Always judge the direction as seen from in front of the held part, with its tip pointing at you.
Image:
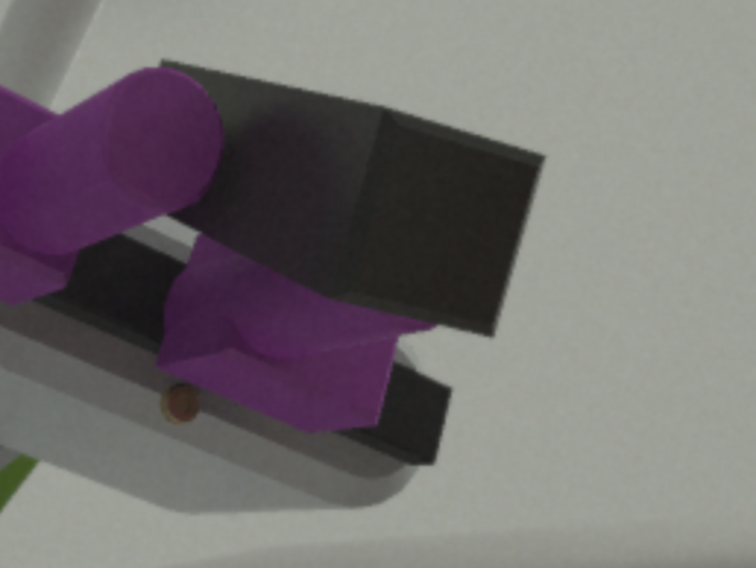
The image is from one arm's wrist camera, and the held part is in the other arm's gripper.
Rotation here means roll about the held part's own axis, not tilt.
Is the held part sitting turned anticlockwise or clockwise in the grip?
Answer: Anticlockwise

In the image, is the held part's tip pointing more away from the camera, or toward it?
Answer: Toward
